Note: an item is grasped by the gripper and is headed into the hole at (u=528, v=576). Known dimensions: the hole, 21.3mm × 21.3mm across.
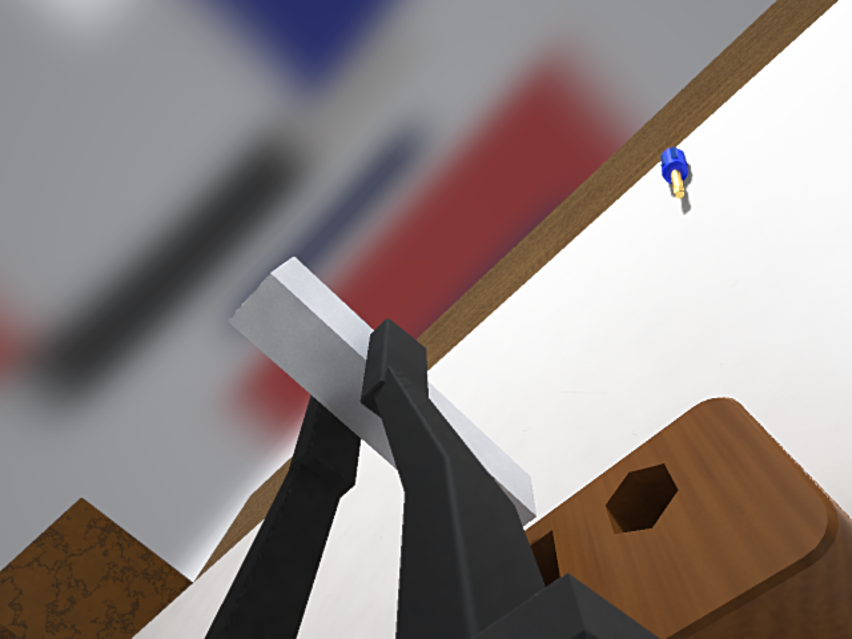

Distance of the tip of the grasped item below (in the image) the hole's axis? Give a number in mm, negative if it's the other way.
-10.4
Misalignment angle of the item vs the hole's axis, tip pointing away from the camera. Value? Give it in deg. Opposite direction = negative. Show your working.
Tip at (511, 513)
50 mm back along its center line: (393, 406)
If it were straight, that would be at (392, 407)
The difference has a component of 0.7 px closer to the camera
At about 0.75 px/mm, that's 0.7 / 0.75 = 0.9 mm
Its rear end leans asin(0.9 / 50) = 1° that way, so its tip points farther from the camera
So: +1
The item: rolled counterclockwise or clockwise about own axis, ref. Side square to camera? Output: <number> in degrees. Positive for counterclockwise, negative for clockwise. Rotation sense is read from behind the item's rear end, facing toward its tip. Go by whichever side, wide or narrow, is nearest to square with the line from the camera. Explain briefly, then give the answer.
Across its tip, its midline runs from (489, 529) to (534, 496)
Square to the camera, that would run from (491, 537) to (530, 489)
So it's rolled about 27° clockwise
So: -27
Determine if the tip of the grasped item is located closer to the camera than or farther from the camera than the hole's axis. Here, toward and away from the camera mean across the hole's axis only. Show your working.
Tip at (511, 513), hole at (528, 576)
Gap along the axis ≈ 9.0 mm
Pushed straight in, it lands at (531, 531)
Its miss has a component of 23.9 px farther from the camera
Scale that way ≈ 1.92 px/mm
Offset = 23.9 / 1.92 = 12.4 mm
So: farther
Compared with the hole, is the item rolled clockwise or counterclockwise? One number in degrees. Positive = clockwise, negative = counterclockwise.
0
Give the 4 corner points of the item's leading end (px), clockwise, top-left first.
(488, 509), (531, 477), (537, 517), (489, 551)
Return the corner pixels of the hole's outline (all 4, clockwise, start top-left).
(500, 567), (552, 529), (561, 586), (501, 626)
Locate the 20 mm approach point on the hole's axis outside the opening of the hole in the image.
(478, 532)
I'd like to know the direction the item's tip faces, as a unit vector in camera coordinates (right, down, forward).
[0.71, 0.68, 0.17]
